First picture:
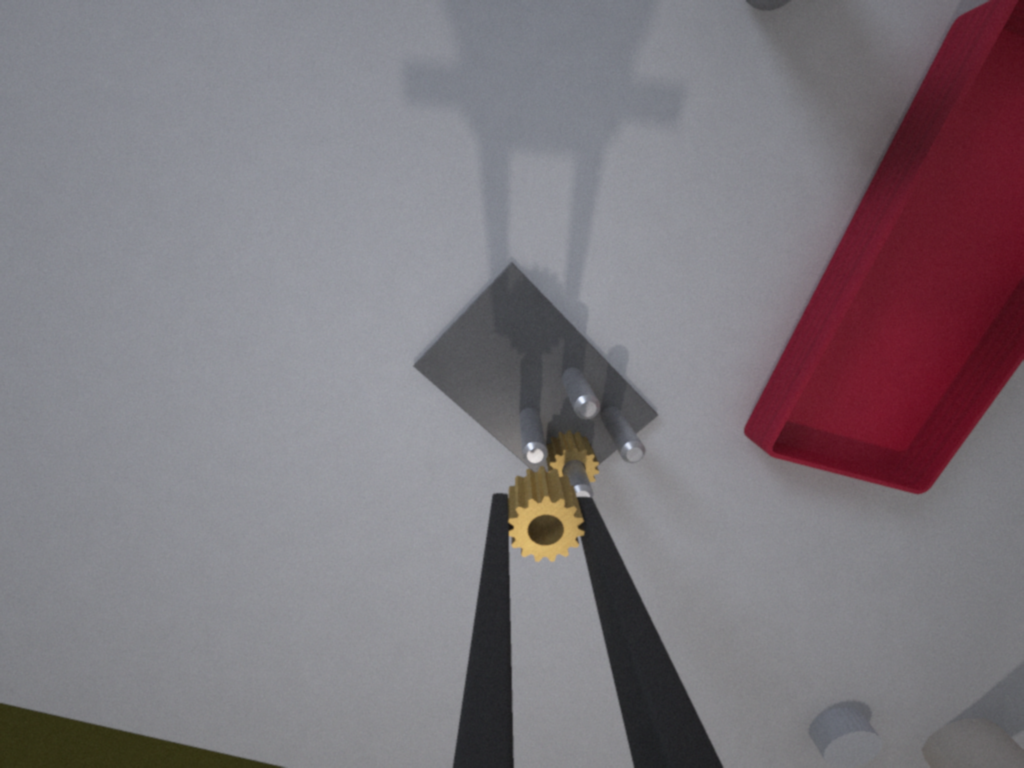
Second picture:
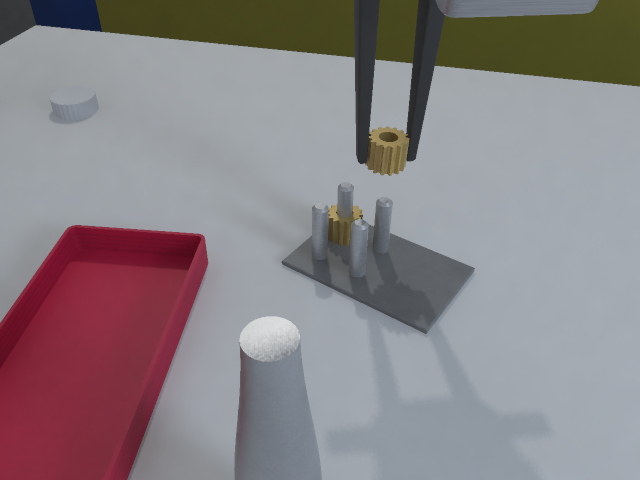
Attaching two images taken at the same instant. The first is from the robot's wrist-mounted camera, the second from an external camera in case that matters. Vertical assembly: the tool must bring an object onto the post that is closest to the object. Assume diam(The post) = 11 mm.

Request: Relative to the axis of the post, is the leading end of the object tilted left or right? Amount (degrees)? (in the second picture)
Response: 1° left
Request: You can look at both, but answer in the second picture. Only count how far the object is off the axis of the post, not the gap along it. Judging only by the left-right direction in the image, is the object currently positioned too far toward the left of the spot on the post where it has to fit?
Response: Yes
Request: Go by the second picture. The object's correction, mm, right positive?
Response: 2 mm
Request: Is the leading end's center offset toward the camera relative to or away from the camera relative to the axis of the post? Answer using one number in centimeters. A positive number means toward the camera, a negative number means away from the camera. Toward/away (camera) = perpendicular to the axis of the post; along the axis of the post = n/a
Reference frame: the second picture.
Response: -0.3
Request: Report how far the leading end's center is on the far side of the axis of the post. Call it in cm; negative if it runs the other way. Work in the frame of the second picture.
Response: 0.3
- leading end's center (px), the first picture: (541, 496)
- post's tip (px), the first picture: (535, 455)
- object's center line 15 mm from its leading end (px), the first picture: (544, 520)
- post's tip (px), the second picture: (384, 199)
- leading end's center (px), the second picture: (385, 164)
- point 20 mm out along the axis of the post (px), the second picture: (387, 173)
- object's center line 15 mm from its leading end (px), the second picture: (387, 144)
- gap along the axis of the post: 2.5 cm
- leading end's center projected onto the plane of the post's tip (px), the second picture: (382, 196)
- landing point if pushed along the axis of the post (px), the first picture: (536, 463)
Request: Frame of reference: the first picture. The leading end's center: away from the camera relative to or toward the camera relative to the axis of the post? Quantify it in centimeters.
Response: 0.4 cm away
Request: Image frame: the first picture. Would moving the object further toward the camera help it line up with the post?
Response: Yes
